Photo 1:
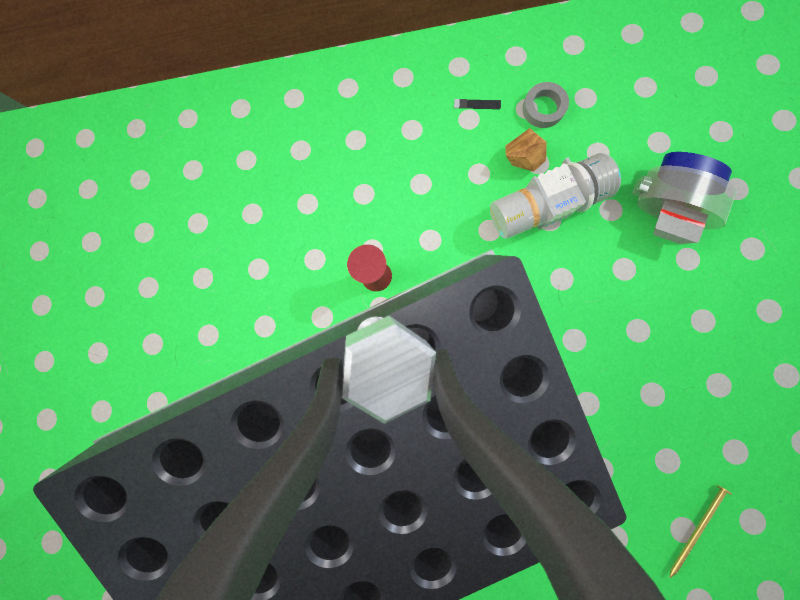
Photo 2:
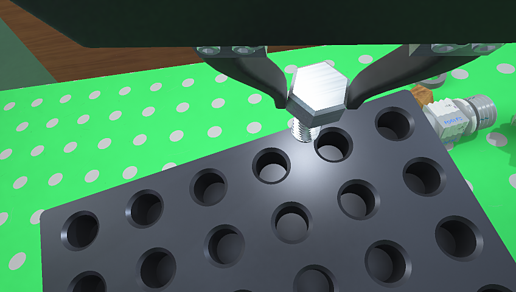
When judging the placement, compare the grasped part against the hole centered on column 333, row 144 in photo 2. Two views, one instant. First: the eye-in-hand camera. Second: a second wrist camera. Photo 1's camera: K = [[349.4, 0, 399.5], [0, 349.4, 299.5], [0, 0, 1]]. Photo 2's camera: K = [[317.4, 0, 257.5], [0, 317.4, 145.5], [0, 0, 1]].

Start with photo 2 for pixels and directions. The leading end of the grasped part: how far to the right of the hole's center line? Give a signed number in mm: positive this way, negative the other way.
-17
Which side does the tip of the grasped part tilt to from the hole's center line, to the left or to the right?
Left
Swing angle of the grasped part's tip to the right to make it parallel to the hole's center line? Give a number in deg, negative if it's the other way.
6
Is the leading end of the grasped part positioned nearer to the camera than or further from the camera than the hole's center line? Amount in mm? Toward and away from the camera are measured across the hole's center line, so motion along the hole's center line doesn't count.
Further, 5 mm
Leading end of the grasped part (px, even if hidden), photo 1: (375, 335)
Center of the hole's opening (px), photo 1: (415, 349)
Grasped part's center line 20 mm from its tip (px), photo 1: (380, 349)
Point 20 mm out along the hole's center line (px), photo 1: (420, 366)
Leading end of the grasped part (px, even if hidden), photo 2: (304, 130)
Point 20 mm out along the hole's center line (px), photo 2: (338, 129)
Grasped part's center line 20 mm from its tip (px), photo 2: (310, 114)
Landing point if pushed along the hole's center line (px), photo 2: (304, 131)
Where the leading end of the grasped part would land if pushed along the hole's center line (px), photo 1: (375, 334)
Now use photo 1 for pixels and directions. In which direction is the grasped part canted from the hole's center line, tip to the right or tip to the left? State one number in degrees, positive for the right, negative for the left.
-6
